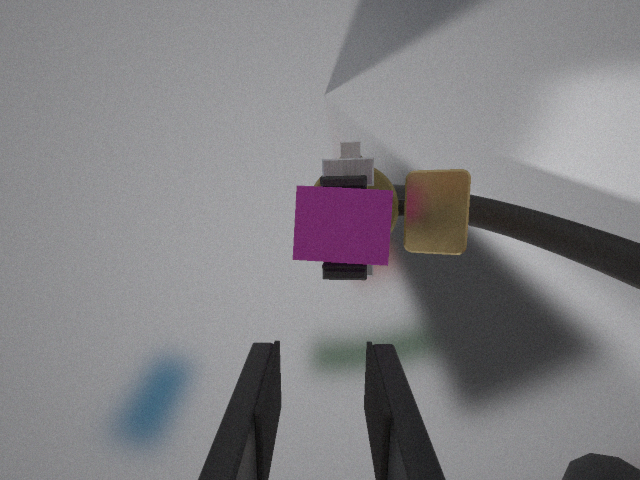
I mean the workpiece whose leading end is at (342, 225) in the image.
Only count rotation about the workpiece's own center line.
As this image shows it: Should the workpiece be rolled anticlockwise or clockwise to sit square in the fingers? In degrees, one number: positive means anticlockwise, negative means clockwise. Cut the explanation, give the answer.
+4
